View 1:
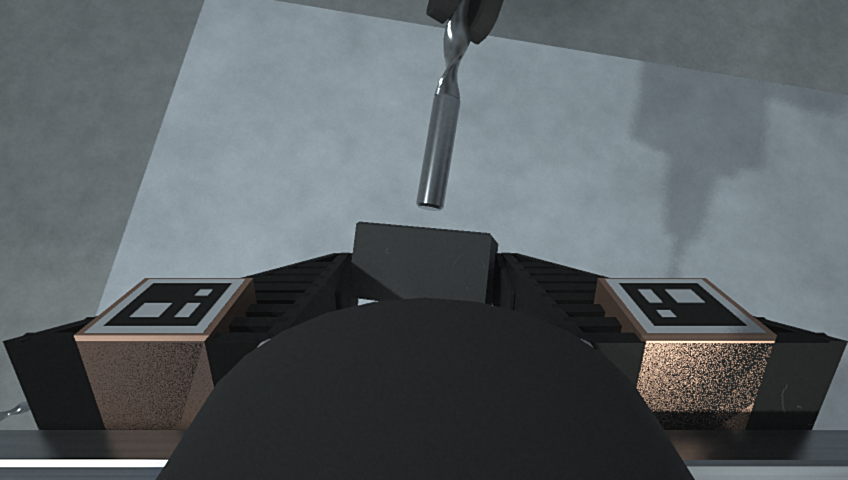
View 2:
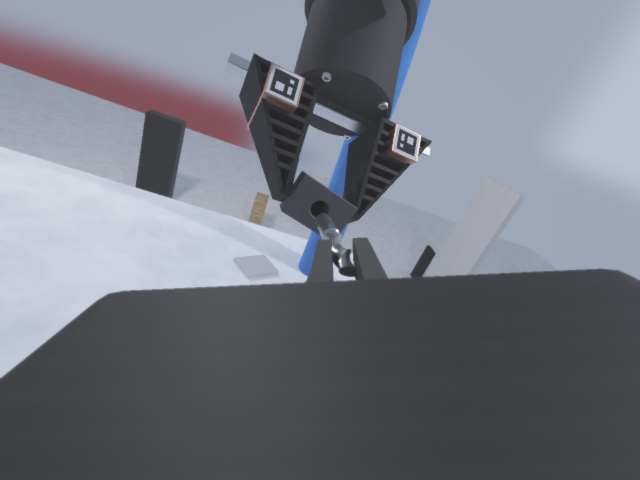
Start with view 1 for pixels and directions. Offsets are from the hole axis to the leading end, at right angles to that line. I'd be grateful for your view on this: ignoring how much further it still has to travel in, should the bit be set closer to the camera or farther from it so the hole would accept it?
closer
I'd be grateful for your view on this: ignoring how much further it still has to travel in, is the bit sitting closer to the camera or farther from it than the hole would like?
farther
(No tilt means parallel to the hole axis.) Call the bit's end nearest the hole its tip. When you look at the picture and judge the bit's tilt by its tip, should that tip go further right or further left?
The tip should go further right.
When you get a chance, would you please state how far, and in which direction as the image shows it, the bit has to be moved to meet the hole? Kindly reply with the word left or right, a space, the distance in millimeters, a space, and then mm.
right 1.6 mm
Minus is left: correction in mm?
1.6 mm
